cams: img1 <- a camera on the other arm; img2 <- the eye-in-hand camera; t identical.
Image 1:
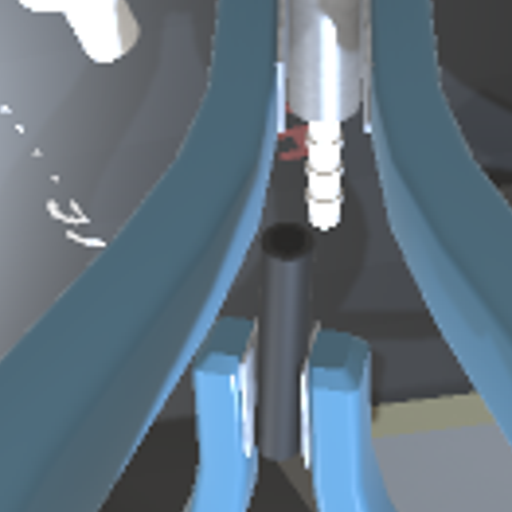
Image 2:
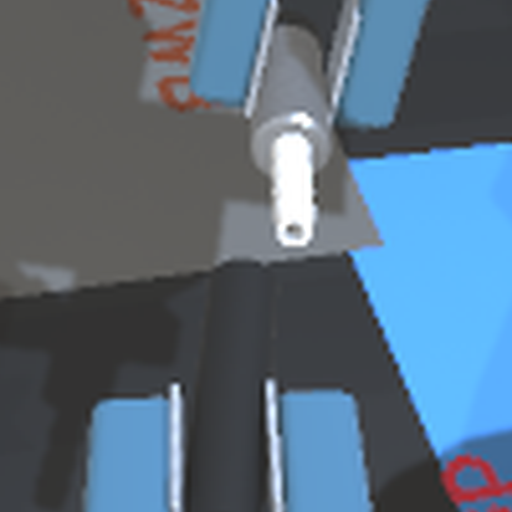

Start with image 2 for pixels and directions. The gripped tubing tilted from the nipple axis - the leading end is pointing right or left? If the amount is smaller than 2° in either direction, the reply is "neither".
right

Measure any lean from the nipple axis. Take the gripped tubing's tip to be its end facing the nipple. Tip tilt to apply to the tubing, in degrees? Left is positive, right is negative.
+3°

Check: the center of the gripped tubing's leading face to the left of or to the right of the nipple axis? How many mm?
5.2 mm left

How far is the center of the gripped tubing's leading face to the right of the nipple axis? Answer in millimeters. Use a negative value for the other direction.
-5.2

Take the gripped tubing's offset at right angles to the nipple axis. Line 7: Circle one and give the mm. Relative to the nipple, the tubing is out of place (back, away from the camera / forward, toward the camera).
Back, away from the camera, 2.2 mm

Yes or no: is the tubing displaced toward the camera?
No

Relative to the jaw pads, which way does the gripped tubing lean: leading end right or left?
right
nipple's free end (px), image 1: x=324, y=218
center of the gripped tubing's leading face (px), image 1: x=287, y=239
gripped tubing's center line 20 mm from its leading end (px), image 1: x=282, y=358
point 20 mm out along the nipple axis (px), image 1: x=324, y=347
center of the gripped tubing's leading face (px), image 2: x=243, y=285
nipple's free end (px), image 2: x=294, y=232
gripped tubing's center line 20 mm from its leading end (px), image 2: x=230, y=422
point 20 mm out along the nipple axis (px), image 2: x=300, y=354
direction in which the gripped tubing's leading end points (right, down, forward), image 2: [0.05, -0.50, 0.87]
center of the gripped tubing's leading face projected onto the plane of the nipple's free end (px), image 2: x=243, y=251
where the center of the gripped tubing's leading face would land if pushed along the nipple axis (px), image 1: x=287, y=201

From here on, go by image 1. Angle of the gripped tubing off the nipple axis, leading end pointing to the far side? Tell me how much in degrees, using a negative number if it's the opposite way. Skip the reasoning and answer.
-2
